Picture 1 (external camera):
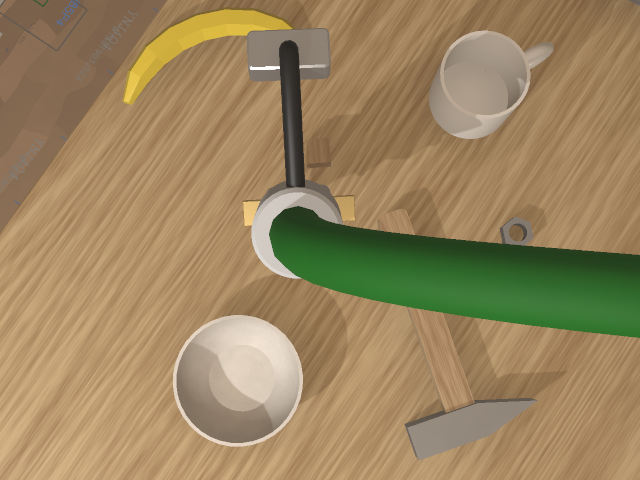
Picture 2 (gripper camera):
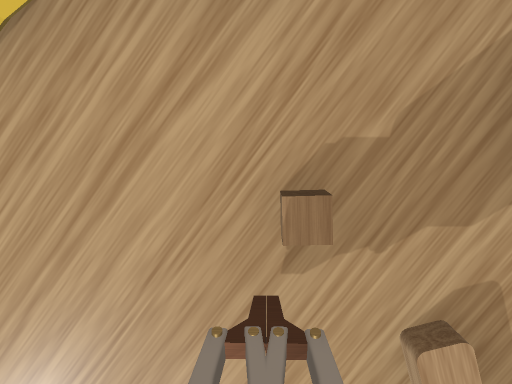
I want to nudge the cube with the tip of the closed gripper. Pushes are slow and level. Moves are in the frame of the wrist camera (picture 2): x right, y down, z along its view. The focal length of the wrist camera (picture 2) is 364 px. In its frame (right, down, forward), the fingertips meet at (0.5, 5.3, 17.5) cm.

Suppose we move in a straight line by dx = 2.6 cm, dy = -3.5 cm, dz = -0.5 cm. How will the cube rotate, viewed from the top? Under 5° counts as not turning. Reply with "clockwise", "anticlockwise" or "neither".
anticlockwise

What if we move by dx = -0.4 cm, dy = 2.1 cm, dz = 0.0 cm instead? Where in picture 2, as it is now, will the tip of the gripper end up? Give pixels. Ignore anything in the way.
(258, 345)

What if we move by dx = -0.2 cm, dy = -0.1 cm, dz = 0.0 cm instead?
(262, 300)
